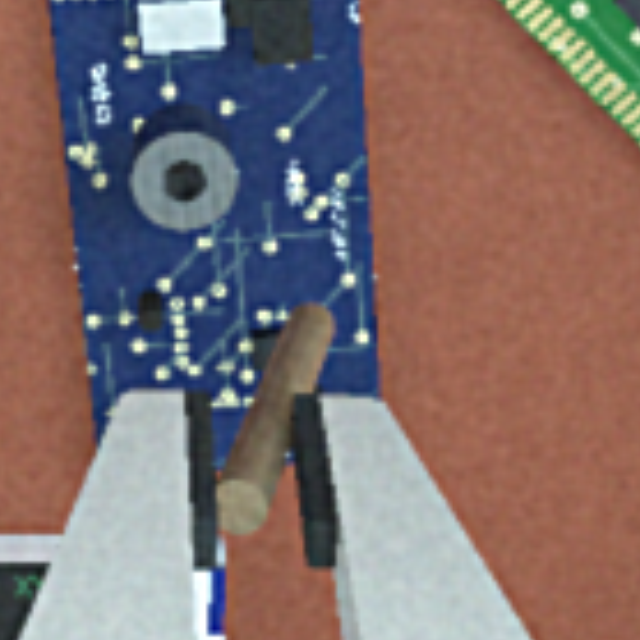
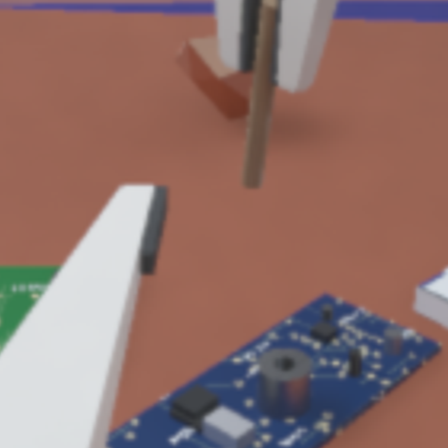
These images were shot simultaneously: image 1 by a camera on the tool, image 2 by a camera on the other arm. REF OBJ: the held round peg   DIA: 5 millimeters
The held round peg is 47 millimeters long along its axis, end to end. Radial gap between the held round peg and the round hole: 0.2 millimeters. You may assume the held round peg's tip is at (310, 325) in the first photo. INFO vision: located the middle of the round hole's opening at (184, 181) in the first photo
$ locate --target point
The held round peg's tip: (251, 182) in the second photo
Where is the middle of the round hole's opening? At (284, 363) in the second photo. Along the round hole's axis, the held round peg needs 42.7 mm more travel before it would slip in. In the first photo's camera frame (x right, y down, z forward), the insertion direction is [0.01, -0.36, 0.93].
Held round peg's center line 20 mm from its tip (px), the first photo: (283, 393)
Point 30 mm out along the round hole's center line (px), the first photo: (192, 276)
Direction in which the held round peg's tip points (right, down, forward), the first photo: [0.22, -0.28, 0.93]
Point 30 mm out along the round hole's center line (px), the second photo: (287, 250)
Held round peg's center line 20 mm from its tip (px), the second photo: (261, 110)
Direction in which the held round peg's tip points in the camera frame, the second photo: [-0.12, 0.83, 0.55]
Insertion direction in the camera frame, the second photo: [-0.02, 0.93, 0.37]
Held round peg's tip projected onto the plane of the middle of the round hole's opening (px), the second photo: (250, 342)
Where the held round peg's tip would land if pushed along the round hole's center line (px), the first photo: (281, 183)

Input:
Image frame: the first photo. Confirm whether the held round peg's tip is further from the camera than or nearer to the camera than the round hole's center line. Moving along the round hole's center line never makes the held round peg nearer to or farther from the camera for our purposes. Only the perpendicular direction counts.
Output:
Further

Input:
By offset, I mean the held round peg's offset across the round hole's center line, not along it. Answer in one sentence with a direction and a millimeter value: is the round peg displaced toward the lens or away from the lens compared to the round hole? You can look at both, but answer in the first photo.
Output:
It is displaced 2 mm away from the lens.

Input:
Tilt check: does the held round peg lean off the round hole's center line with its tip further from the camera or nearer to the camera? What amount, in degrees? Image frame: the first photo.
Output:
6° further

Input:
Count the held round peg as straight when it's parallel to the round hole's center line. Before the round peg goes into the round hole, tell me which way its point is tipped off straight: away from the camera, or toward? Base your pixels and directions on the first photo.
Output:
Away

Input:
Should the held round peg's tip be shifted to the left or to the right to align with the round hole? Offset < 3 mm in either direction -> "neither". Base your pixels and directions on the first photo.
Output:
Left

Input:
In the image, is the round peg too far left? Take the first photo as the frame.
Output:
No

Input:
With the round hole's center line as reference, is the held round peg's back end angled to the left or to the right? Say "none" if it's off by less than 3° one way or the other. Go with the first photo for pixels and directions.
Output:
Left

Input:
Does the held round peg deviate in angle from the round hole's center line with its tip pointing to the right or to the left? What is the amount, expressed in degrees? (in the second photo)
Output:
5° left

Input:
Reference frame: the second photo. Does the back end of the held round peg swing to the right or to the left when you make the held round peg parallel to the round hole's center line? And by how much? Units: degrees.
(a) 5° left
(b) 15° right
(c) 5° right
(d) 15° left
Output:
a

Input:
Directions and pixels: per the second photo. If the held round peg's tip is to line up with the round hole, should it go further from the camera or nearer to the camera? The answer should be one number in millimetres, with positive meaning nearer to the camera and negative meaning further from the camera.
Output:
9

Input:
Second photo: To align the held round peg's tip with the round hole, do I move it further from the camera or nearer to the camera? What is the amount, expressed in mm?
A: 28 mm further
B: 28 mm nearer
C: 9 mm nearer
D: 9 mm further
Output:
C

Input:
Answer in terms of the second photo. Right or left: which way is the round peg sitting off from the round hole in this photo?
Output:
left
